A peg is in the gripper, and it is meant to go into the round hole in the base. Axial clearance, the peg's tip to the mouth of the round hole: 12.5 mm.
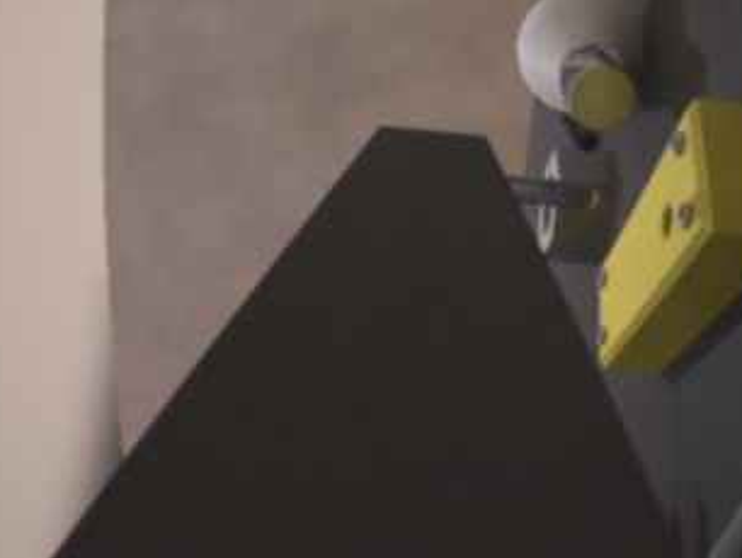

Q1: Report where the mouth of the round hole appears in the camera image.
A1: (666, 221)

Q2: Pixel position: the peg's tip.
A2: (597, 197)

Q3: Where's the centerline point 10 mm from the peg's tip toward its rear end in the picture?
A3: (537, 191)

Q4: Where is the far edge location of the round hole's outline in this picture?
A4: (661, 221)

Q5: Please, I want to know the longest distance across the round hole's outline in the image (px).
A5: 34

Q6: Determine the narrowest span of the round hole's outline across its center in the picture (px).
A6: 10

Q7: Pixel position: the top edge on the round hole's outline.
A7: (668, 204)

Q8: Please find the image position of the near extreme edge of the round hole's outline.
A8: (671, 222)

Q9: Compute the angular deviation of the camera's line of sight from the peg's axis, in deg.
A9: 73

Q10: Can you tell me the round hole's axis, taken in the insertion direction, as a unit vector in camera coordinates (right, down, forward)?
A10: [0.99, 0.11, -0.08]

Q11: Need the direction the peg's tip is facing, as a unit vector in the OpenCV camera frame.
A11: [0.99, 0.11, 0.01]

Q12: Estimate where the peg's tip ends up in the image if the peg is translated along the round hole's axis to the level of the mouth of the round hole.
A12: (670, 206)
